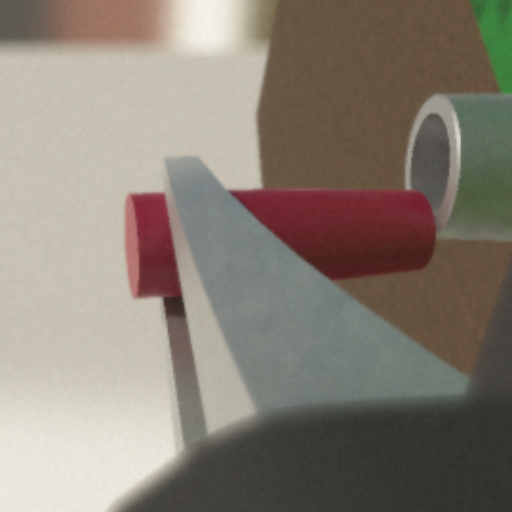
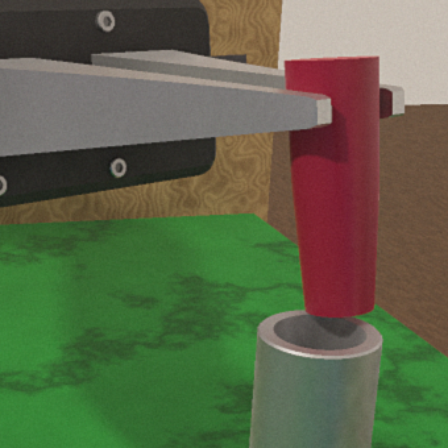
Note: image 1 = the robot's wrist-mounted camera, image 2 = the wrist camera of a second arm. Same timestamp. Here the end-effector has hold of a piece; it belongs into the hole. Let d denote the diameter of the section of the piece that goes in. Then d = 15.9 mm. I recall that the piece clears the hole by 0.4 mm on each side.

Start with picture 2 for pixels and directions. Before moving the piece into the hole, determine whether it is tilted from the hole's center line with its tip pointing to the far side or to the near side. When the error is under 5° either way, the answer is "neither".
Near side

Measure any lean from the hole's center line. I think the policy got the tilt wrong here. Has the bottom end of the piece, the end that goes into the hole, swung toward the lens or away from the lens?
toward

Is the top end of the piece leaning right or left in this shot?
Left.

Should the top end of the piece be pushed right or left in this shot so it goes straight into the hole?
Right.
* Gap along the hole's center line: 1 mm
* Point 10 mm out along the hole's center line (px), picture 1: (362, 165)
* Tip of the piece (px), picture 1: (414, 230)
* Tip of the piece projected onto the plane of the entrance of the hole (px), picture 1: (422, 230)
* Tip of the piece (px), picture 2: (339, 308)
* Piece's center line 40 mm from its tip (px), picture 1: (165, 244)
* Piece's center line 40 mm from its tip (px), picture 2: (332, 90)
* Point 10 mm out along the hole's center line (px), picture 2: (325, 279)
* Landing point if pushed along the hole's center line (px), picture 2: (339, 314)
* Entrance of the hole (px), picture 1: (428, 166)

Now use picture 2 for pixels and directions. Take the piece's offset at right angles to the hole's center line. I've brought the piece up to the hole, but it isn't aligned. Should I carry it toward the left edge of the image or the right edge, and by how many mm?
The left edge, 3 mm

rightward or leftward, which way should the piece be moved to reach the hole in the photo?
leftward

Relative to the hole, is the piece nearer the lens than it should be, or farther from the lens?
Farther

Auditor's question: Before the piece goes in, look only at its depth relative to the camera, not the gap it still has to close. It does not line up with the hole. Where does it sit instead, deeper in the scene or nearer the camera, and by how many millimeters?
Deeper in the scene, 10 mm
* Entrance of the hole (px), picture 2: (320, 331)
